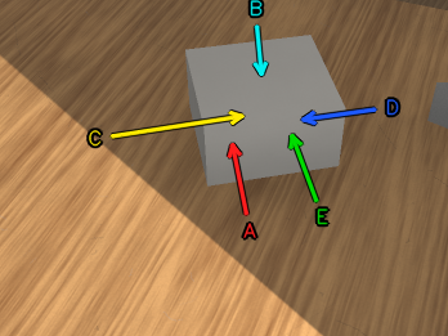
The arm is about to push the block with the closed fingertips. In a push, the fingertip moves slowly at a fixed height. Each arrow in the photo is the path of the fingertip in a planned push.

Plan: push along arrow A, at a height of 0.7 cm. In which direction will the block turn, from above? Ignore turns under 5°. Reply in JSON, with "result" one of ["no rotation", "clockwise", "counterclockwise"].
{"result": "clockwise"}
